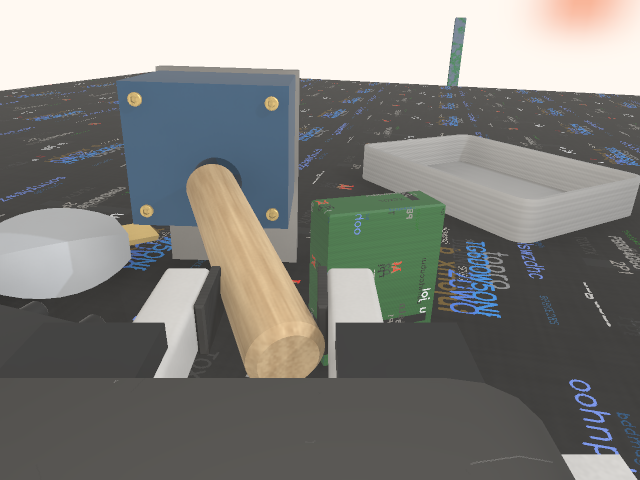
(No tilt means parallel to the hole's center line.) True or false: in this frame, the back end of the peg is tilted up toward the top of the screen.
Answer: False
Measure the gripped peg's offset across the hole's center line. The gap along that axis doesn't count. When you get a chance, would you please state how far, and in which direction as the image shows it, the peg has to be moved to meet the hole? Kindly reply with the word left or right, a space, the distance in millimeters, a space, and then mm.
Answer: right 1.7 mm
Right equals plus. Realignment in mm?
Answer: 1.7 mm
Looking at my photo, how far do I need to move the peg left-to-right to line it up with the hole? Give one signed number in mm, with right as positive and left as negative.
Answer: +1.7 mm
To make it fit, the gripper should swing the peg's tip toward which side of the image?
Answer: Right
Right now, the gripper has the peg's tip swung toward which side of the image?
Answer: Left
